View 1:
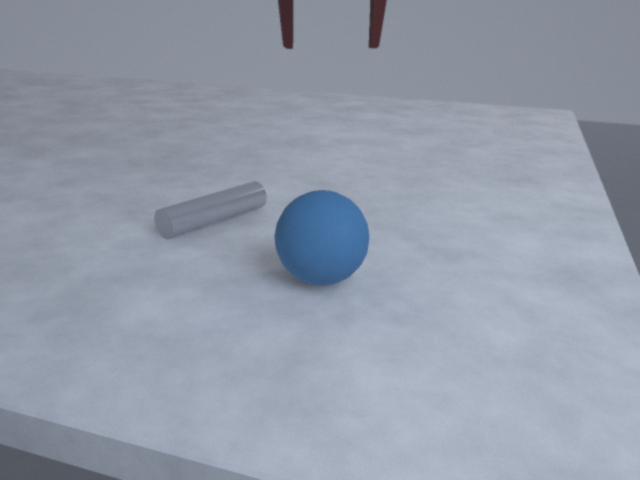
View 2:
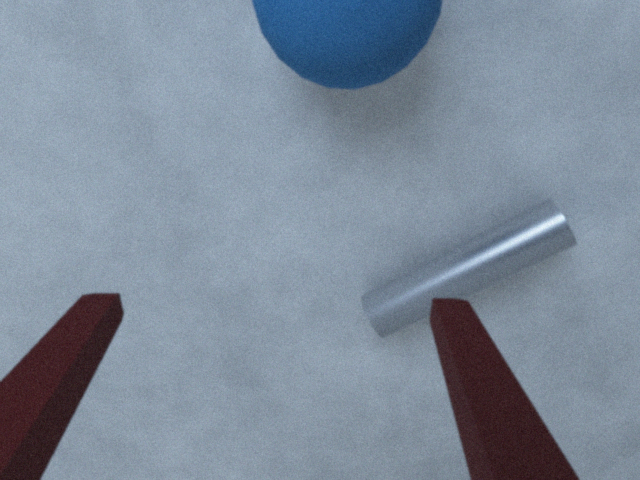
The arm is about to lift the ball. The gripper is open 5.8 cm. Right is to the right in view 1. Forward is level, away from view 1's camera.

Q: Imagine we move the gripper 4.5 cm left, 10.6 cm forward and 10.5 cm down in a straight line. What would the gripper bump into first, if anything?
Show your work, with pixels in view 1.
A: Path of the gripper's tip: [331, 48] to [280, 151]
Height above the table: 16.3 cm to 5.8 cm
Nothing is in the way.
Answer: Nothing
